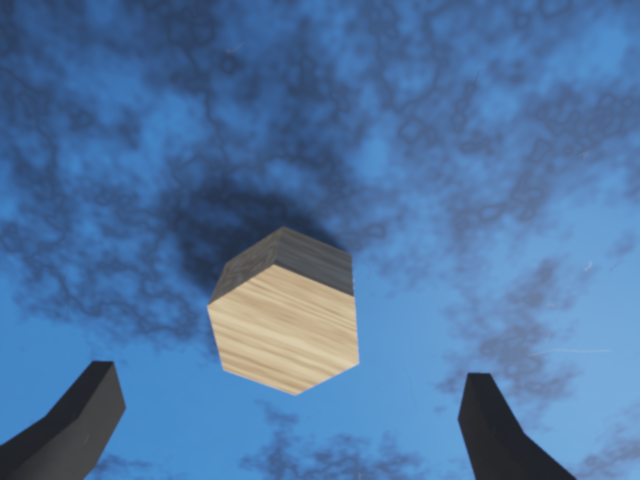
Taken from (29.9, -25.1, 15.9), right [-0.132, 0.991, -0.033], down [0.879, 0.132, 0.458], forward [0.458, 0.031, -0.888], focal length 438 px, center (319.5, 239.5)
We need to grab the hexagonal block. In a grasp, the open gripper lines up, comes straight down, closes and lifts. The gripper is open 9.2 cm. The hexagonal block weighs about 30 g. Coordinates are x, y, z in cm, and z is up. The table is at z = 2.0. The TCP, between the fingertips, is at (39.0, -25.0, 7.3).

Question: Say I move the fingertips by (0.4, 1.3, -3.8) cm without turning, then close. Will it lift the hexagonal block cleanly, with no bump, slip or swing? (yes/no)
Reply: yes

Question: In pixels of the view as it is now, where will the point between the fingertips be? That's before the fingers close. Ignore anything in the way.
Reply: (335, 319)
